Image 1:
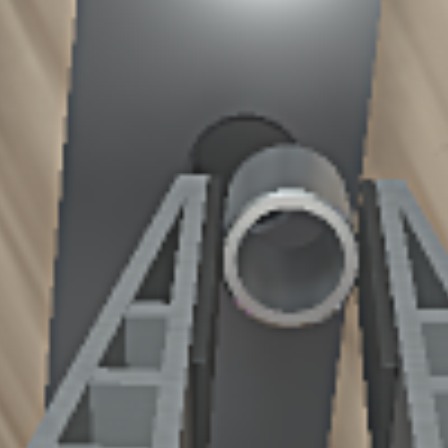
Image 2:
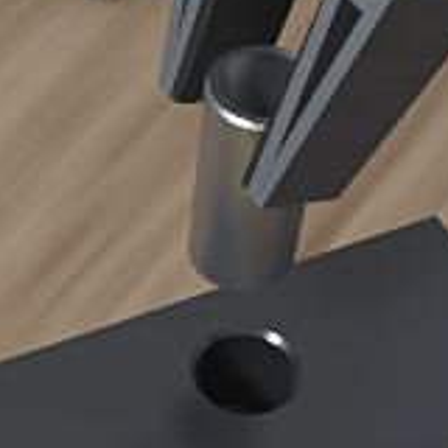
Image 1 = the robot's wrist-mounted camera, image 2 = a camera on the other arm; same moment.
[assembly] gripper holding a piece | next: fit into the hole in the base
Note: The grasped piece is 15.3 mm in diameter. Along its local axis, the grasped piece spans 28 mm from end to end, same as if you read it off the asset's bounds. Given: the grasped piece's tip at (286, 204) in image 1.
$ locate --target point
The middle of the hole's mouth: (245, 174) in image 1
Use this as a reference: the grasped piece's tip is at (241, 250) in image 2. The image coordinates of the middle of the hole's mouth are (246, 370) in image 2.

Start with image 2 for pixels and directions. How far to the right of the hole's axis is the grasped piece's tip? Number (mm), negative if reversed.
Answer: -3.8
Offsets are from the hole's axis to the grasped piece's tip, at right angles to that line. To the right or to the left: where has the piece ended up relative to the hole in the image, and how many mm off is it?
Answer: To the left, 3.8 mm
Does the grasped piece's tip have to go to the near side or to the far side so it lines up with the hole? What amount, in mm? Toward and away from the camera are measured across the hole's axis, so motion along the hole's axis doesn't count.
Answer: near side, 4.0 mm
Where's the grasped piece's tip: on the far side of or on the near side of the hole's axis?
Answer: far side
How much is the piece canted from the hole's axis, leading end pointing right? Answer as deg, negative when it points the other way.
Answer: 0
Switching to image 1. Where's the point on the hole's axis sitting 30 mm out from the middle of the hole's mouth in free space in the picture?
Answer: (241, 222)
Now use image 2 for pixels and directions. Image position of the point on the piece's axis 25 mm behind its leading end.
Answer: (264, 105)
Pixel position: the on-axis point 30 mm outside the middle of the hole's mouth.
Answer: (273, 227)
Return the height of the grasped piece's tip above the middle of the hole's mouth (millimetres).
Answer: 20.8 mm
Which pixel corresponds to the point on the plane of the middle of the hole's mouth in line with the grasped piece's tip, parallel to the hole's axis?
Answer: (226, 345)
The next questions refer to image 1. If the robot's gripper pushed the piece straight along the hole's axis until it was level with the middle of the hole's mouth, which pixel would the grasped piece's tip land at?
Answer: (284, 173)
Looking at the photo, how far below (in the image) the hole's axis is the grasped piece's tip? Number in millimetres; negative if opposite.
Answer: -0.2
